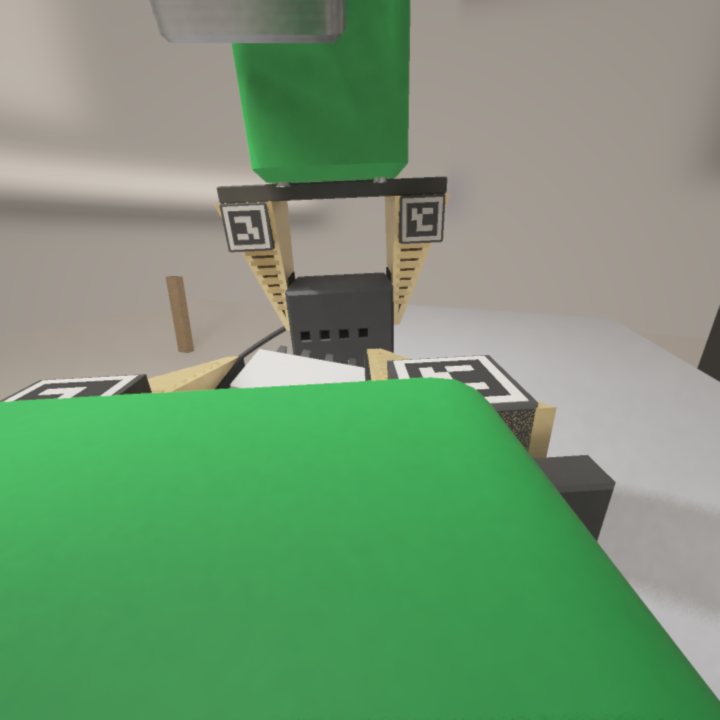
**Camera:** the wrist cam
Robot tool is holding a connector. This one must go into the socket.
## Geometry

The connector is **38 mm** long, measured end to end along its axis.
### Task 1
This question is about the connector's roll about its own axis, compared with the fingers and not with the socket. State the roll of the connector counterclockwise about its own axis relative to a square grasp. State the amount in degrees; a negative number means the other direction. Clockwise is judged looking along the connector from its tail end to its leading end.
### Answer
-13
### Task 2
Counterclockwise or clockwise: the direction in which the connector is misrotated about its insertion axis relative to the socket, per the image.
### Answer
clockwise
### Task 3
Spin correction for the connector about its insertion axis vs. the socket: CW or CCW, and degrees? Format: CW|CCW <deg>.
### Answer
CCW 13
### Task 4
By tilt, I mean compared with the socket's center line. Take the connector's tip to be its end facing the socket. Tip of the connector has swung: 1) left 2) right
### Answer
2
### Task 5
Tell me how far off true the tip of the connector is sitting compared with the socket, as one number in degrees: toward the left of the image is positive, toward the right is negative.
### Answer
-3°
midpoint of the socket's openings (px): (334, 334)
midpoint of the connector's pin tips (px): (318, 355)
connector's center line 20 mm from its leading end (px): (309, 380)
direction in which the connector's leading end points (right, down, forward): [0.01, -0.39, 0.92]
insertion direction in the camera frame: [-0.04, -0.39, 0.92]
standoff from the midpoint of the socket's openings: 24.6 mm
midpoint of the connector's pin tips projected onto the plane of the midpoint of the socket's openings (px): (322, 333)
